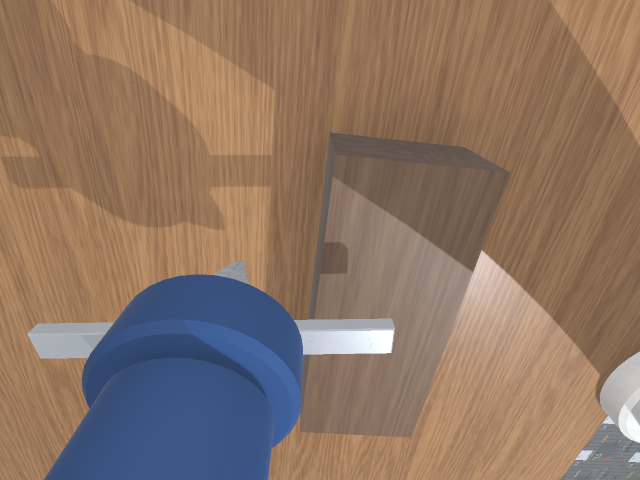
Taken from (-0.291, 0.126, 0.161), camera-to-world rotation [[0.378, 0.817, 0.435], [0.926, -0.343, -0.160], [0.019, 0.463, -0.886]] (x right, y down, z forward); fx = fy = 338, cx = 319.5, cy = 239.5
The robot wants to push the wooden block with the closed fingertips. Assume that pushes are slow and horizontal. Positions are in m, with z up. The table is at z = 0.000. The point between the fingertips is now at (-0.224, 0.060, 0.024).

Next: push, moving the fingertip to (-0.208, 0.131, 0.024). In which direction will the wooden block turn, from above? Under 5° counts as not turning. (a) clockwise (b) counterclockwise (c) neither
a

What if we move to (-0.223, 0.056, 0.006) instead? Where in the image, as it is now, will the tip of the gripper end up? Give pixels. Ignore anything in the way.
(240, 255)

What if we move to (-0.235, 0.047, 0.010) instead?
(213, 243)

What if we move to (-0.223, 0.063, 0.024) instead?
(246, 268)

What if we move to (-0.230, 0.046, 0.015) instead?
(212, 257)

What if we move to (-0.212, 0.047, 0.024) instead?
(228, 296)
